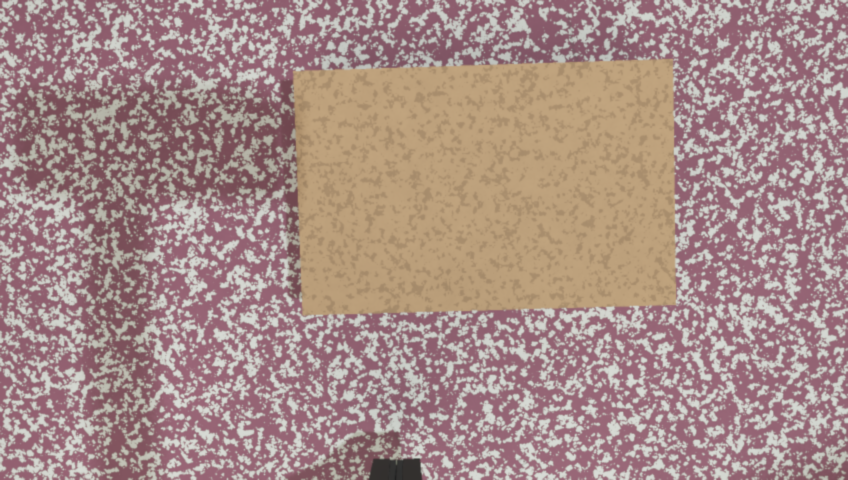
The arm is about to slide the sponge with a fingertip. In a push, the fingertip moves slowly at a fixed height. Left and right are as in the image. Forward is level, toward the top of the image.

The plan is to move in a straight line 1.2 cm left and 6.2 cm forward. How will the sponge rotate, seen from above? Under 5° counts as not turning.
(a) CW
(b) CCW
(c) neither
a
